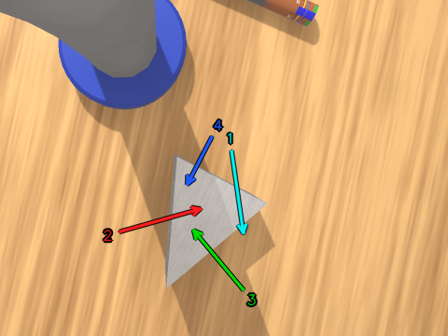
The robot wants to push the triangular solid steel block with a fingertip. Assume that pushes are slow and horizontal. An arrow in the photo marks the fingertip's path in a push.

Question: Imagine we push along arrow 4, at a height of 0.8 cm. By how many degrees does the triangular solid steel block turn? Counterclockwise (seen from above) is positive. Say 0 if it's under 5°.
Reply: 19
